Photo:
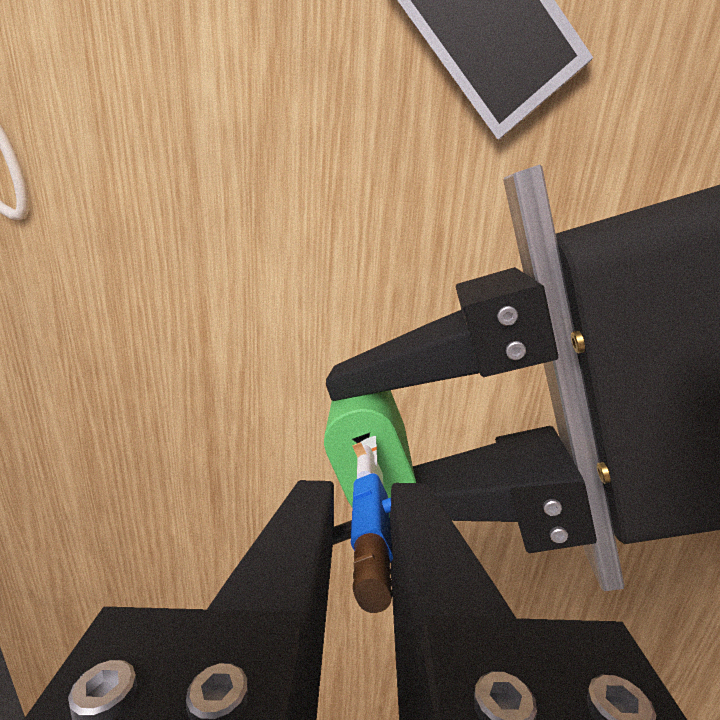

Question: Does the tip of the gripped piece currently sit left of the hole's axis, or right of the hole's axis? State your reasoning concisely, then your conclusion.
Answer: Tip at x=369, y=439, hole at x=362, y=440
Gap along the axis ≈ 0.1 mm
Pushed straight in, it lands at x=369, y=439
Its miss has a component of 7.0 px right
Scale that way ≈ 4.12 px/mm
Offset = 7.0 / 4.12 = 1.7 mm
Answer: right

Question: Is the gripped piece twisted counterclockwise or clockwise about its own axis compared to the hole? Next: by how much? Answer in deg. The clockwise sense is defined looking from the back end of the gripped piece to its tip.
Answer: 2° counterclockwise

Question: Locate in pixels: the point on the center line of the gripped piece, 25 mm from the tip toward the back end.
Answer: x=370, y=495

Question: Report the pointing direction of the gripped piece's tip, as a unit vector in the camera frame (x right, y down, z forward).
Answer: [0.01, -0.26, 0.97]

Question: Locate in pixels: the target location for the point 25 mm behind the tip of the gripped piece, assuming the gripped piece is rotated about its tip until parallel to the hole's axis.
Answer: x=370, y=495

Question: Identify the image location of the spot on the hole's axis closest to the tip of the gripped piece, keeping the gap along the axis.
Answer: x=362, y=441
